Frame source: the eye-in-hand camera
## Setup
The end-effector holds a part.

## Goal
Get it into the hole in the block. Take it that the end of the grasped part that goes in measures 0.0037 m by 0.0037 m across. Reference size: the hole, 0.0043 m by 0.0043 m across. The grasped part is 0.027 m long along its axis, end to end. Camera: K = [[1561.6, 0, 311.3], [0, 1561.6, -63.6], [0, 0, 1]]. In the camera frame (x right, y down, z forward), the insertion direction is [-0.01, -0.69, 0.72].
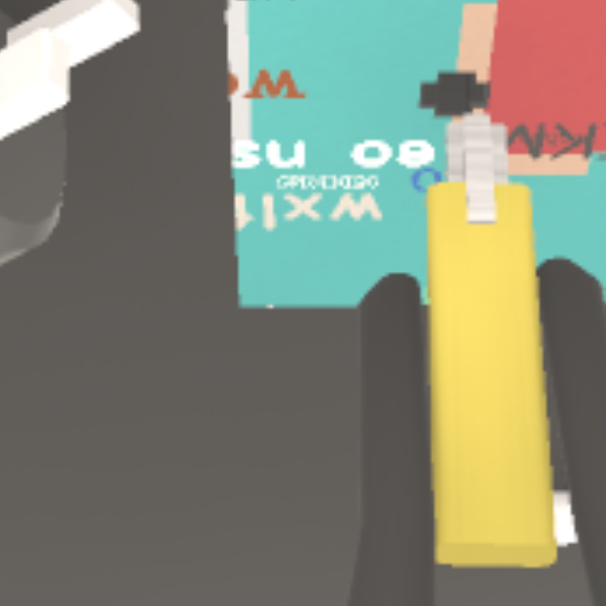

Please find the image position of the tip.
(475,130)
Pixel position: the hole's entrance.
(454,95)
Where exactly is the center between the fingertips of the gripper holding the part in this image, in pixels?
(477,285)
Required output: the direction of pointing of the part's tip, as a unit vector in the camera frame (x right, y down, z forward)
[0.03, -0.73, 0.68]
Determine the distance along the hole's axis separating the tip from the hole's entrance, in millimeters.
3.6
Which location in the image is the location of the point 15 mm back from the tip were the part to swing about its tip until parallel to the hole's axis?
(497,334)
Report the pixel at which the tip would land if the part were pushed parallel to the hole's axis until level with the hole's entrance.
(470,88)
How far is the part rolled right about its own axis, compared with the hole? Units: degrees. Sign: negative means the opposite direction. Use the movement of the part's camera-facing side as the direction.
-2
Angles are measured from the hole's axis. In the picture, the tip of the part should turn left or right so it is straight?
left
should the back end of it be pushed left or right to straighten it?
right
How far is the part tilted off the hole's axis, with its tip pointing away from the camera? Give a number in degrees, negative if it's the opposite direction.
-3
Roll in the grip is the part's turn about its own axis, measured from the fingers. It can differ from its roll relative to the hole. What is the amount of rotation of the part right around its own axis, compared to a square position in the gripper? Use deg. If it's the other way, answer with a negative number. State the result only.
+6
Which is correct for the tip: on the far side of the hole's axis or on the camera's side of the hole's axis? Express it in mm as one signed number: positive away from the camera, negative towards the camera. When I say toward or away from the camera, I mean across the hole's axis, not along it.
-0.6
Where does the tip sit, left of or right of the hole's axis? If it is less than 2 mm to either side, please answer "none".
none
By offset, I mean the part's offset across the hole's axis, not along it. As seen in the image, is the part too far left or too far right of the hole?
Too far right
